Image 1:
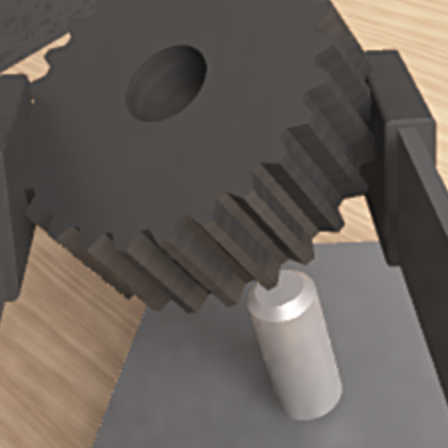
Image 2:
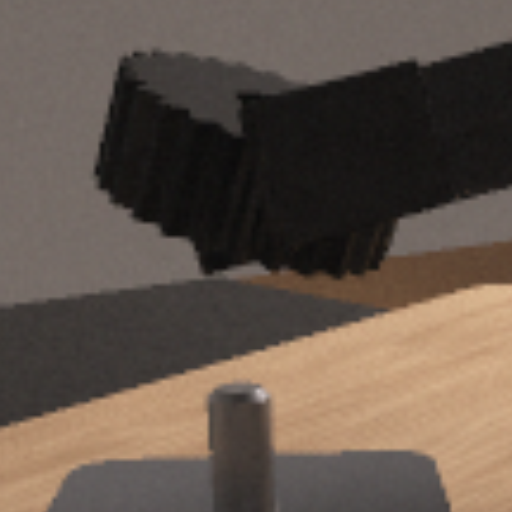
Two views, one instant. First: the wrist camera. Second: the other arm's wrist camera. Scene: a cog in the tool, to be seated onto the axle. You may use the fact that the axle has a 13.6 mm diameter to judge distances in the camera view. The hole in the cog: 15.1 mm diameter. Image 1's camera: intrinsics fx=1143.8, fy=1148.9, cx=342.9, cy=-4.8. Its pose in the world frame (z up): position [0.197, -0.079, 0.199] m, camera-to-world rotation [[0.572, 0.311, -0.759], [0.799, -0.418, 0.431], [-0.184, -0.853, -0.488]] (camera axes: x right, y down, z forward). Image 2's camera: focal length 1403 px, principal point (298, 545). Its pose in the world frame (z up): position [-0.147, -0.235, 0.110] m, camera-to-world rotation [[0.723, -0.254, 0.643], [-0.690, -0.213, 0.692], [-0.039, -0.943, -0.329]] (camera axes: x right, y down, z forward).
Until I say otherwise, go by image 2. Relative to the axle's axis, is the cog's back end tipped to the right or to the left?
right

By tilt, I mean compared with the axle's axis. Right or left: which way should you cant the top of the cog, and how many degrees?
Left, 18 degrees

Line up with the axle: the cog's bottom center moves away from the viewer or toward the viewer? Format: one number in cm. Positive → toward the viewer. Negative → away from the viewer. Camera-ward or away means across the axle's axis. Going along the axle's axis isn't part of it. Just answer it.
-0.1

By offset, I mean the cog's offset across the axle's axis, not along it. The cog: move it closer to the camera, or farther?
Farther

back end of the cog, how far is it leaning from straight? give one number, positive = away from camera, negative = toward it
-12°

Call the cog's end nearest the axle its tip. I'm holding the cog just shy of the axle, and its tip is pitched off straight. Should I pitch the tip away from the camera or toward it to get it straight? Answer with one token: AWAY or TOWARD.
TOWARD
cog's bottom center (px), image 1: (227, 151)
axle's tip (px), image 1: (279, 288)
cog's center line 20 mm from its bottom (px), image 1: (171, 89)
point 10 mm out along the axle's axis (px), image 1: (268, 249)
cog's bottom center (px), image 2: (241, 213)
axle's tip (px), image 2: (238, 387)
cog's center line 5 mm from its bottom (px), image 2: (248, 189)
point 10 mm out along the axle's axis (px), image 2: (235, 339)
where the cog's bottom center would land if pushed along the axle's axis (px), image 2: (250, 388)
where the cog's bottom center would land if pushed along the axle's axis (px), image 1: (270, 298)
